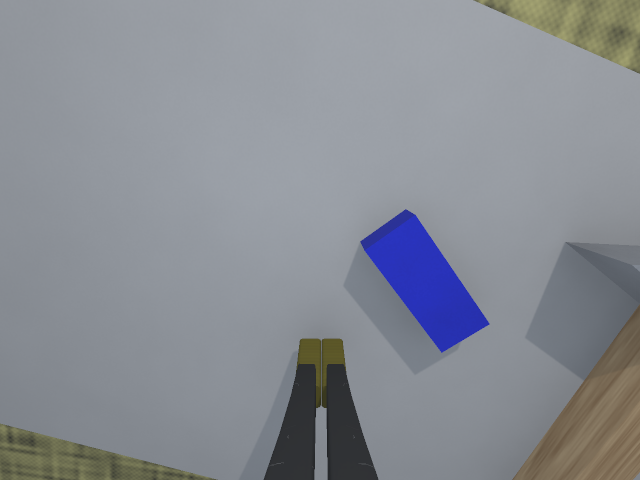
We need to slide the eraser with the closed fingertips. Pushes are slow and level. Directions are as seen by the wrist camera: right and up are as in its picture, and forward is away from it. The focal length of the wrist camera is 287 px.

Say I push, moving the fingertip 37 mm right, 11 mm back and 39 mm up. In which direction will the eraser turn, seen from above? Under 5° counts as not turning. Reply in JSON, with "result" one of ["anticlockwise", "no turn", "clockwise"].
{"result": "clockwise"}

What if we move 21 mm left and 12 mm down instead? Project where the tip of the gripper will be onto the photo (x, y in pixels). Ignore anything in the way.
(268, 378)

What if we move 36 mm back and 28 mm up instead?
(321, 296)

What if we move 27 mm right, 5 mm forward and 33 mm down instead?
(383, 420)
